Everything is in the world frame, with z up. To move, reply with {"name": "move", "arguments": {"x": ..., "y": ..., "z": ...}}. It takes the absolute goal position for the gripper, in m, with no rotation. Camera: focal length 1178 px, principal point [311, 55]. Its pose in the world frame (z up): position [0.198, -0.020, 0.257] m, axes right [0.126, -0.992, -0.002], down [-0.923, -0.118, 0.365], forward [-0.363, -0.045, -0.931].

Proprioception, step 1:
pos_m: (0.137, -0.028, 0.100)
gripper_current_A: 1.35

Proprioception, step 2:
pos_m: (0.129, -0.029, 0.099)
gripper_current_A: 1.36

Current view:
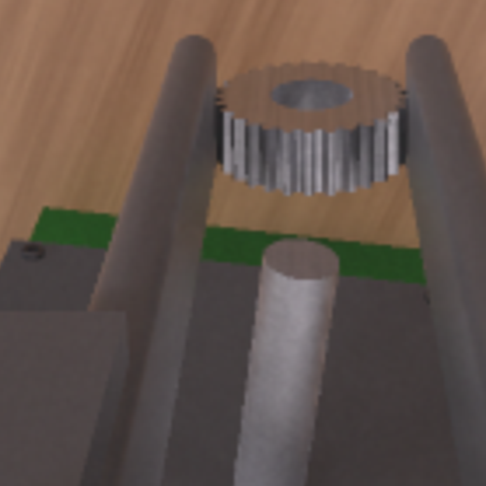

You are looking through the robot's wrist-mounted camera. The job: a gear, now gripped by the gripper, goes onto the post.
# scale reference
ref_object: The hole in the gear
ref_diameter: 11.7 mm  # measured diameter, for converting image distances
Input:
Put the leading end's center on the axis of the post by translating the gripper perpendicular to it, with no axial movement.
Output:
{"name": "move", "arguments": {"x": 0.129, "y": -0.029, "z": 0.110}}
